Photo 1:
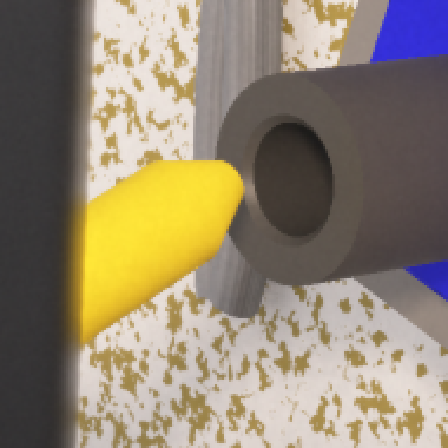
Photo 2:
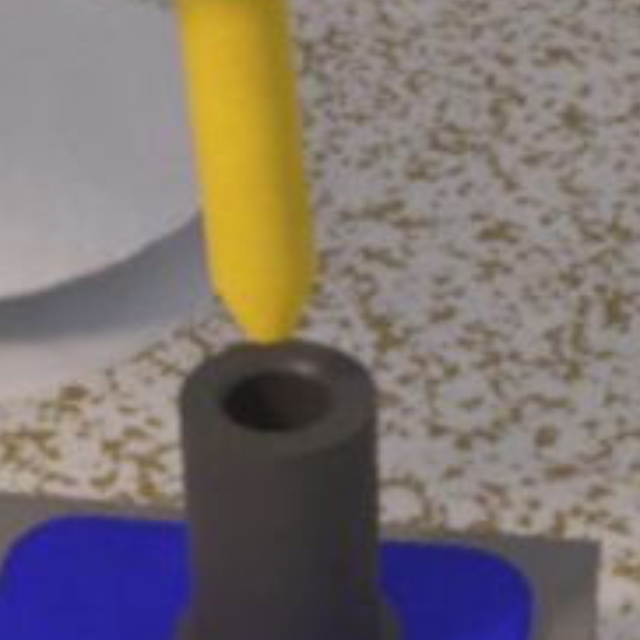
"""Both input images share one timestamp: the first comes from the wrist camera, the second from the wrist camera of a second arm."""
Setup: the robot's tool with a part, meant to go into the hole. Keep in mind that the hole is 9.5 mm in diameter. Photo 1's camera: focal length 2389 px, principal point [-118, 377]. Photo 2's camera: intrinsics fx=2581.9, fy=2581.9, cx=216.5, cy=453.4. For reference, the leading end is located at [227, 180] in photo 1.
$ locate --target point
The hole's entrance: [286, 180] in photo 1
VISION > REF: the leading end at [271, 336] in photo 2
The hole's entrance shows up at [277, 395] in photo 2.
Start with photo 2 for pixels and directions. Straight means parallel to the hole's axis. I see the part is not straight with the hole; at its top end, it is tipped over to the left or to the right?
It is tipped to the left.
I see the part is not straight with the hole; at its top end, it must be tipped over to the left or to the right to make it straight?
It must be tipped to the right.
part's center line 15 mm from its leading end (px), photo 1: [92, 268]
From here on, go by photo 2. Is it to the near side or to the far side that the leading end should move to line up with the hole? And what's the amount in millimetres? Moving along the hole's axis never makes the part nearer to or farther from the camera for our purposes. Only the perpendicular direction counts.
far side, 0.9 mm
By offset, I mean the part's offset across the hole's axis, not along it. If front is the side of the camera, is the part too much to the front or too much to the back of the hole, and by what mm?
Too much to the front, 0.9 mm.
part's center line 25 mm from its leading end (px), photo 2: [236, 45]
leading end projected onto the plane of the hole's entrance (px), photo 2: [274, 401]
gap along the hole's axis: 6.9 mm
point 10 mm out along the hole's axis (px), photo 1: [194, 194]
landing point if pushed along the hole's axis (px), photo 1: [290, 171]
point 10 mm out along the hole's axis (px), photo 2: [273, 300]
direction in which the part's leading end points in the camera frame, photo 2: [0.12, 0.95, 0.29]
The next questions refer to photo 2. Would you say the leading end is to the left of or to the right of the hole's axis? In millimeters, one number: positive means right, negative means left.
-0.3
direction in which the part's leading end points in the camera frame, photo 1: [0.76, -0.49, 0.43]
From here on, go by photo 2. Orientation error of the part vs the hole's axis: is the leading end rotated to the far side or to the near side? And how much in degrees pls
near side, 20°
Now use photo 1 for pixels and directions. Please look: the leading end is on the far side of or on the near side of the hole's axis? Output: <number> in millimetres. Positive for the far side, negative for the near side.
-0.6
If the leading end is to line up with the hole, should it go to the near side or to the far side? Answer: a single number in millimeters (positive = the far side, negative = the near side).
0.6
